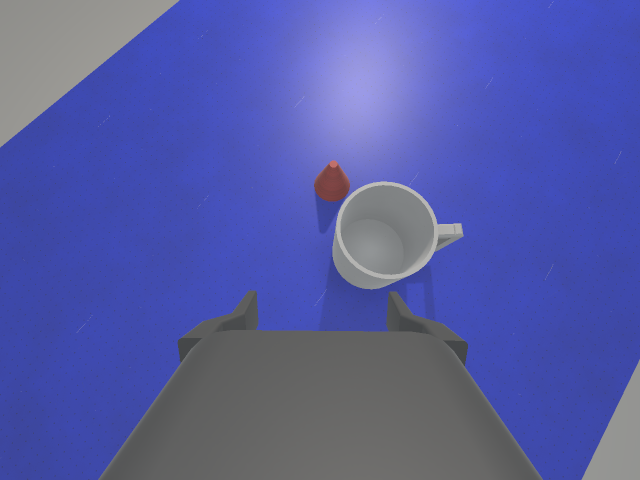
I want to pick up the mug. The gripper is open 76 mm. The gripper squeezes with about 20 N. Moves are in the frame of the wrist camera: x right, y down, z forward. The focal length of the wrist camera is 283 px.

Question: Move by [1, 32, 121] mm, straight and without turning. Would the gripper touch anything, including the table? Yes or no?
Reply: No

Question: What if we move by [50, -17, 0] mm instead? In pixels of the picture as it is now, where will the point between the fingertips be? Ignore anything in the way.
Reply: [407, 278]

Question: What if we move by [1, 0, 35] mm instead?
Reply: [323, 296]

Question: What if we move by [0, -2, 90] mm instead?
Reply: [321, 282]

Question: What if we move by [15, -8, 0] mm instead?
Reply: [347, 294]
